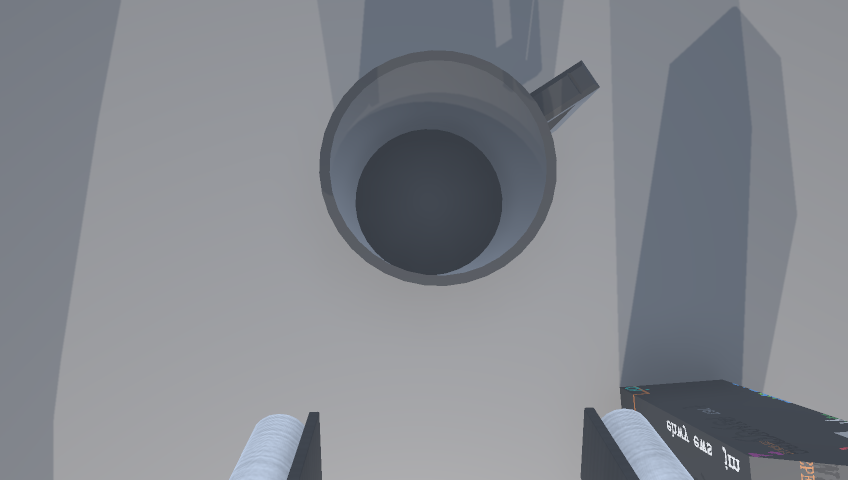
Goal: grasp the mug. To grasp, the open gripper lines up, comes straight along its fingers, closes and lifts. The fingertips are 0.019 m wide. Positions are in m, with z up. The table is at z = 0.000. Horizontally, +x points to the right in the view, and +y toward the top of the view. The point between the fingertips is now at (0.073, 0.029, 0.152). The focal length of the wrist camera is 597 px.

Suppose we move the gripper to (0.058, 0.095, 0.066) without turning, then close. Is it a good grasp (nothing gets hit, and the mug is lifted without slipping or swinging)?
No.

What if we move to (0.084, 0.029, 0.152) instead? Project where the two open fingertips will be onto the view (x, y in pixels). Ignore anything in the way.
(367, 446) and (627, 442)

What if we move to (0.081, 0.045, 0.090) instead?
(372, 348) and (553, 346)

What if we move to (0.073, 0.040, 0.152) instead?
(321, 400) and (581, 396)

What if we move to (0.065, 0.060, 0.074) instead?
(331, 302) and (499, 300)

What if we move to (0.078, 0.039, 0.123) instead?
(356, 383) and (572, 380)

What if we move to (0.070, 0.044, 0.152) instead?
(312, 384) and (571, 380)

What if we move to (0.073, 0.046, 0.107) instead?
(342, 353) and (540, 350)
